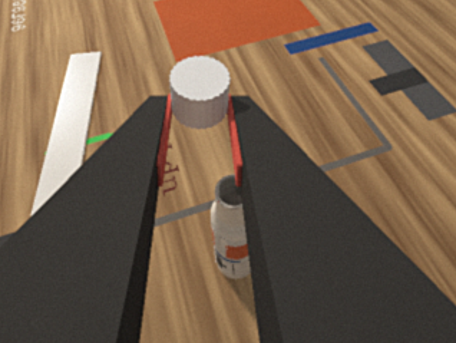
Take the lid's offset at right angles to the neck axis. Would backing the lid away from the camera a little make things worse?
Yes
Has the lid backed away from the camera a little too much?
Yes
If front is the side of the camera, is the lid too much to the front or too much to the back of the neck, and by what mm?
Too much to the back, 24.1 mm.
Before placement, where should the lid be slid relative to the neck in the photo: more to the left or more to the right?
It should be slid more to the right.
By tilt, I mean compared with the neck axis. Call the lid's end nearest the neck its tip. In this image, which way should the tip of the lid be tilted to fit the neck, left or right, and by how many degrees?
Right, 4 degrees
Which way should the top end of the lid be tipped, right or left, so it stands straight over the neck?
It should be tipped left.
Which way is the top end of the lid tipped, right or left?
It's tipped right.
